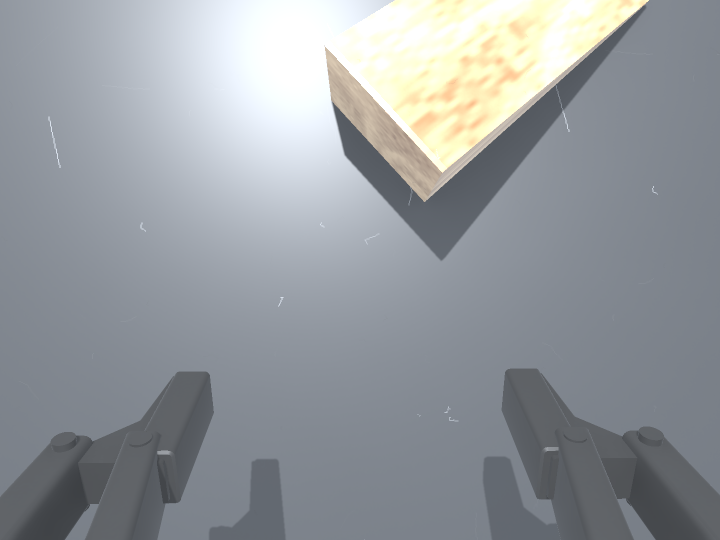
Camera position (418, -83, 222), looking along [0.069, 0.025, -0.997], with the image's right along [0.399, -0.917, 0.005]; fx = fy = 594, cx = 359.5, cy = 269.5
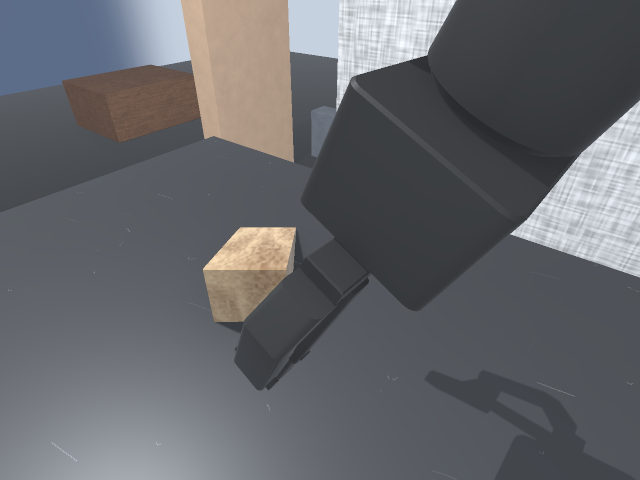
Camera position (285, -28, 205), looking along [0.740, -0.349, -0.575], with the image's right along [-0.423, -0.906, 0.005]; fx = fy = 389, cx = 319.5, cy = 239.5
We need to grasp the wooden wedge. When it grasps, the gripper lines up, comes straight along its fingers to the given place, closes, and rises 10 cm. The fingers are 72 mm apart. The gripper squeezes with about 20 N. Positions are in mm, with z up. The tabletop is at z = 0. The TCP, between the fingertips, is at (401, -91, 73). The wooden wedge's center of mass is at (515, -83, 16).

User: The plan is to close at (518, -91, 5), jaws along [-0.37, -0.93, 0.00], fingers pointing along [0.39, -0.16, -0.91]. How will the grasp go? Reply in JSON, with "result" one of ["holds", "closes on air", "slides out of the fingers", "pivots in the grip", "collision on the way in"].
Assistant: {"result": "holds"}
